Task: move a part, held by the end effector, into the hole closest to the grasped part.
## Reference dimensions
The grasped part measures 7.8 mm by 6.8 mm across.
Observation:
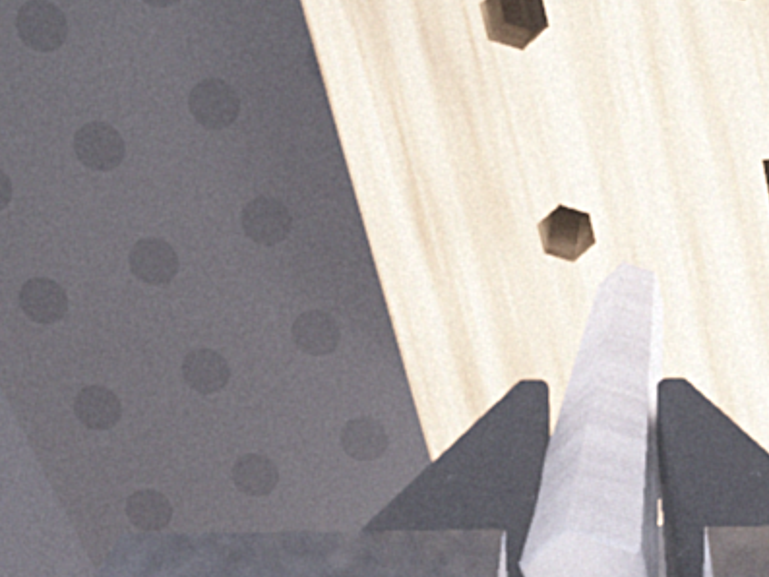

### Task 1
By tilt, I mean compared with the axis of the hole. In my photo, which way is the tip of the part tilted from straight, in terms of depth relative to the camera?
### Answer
Away from the camera
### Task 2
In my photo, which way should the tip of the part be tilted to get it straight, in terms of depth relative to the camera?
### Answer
Toward the camera
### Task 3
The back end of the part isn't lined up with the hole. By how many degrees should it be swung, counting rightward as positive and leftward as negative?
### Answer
+2°
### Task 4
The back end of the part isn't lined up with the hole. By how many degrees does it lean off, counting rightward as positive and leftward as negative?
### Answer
-2°
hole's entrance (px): [566, 233]
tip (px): [630, 293]
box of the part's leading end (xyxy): [599, 262, 661, 324]
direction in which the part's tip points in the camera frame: [0.06, -0.14, 0.99]
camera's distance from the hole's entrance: 16.5 cm
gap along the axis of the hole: 24 mm
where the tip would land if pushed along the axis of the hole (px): [629, 239]
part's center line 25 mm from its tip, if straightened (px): [630, 374]
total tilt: 7°
